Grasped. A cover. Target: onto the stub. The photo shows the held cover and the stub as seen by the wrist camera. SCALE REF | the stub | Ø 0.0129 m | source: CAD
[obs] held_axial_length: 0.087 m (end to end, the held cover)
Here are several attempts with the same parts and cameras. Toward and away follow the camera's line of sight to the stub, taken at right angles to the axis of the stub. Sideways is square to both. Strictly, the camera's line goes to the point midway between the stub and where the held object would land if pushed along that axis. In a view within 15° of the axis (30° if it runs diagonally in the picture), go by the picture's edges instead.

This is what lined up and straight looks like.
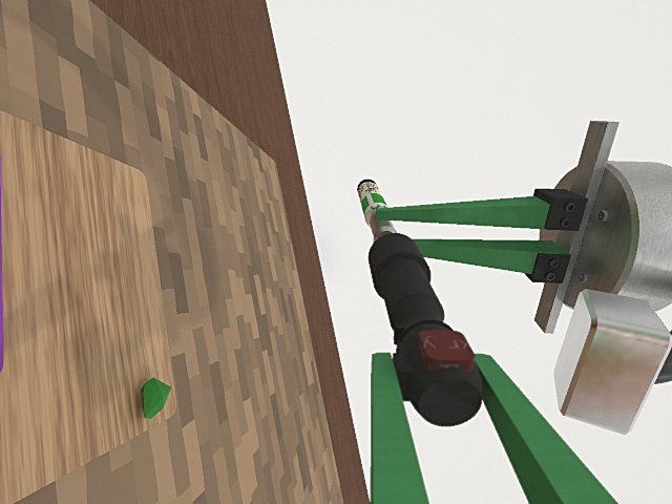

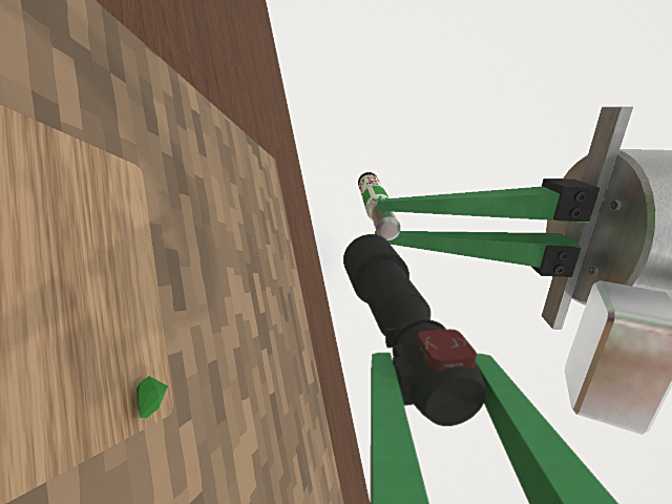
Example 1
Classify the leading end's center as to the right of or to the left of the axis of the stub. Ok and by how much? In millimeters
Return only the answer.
left, 13.7 mm

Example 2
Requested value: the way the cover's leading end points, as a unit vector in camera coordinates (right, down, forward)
[-0.16, -0.38, 0.91]

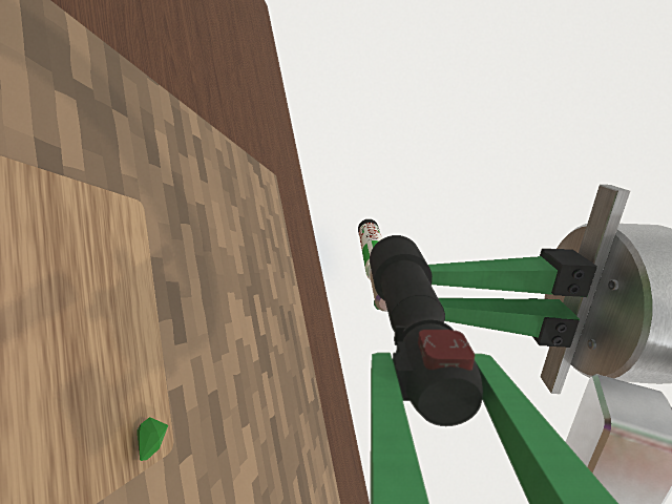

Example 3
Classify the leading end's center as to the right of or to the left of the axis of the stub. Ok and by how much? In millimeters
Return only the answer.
right, 9.7 mm

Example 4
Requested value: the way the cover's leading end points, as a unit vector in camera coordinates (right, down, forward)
[0.01, -0.38, 0.93]

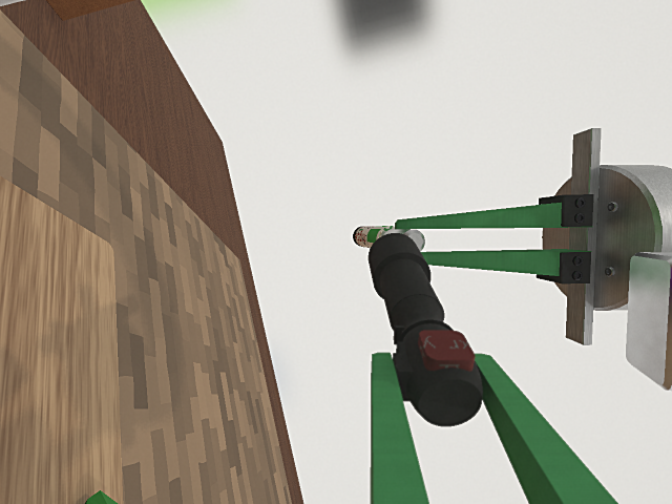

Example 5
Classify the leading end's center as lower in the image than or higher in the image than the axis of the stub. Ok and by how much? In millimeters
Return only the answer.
lower, 8.8 mm

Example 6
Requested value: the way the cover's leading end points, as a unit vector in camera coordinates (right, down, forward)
[0.00, -0.39, 0.92]

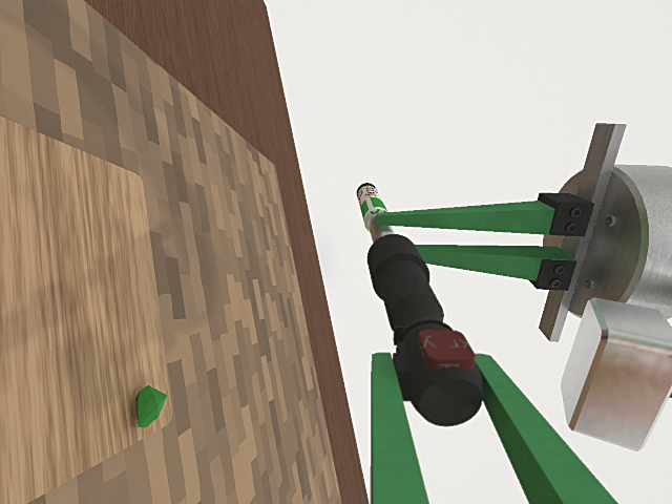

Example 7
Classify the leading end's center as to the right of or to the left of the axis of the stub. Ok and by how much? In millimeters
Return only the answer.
right, 0.3 mm

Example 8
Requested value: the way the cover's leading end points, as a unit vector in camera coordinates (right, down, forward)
[-0.01, -0.38, 0.92]

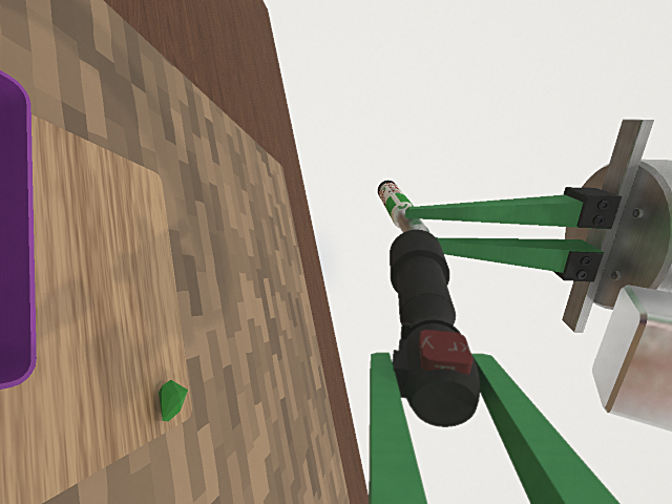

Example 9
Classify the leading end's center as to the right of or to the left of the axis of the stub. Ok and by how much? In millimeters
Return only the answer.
left, 7.3 mm

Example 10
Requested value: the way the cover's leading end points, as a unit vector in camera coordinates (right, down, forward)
[0.13, -0.41, 0.90]

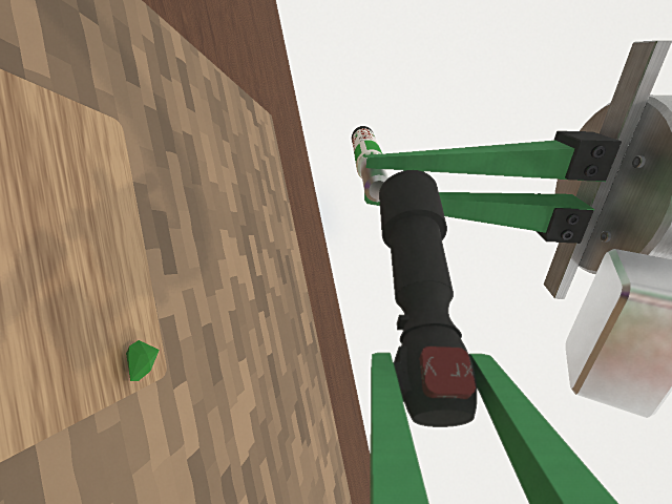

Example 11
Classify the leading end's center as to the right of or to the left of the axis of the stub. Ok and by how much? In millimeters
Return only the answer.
right, 11.0 mm

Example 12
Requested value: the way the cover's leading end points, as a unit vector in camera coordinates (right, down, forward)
[0.03, -0.76, 0.65]

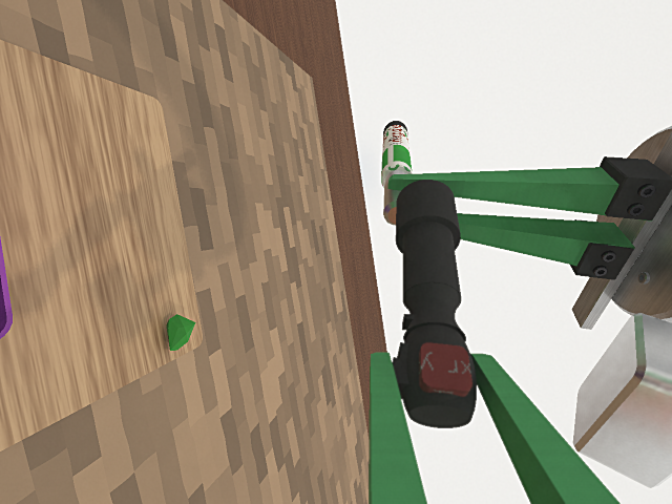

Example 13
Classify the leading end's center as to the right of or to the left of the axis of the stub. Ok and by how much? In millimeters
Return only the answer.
right, 11.8 mm

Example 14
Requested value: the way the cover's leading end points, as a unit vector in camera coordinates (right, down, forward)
[0.14, -0.71, 0.69]
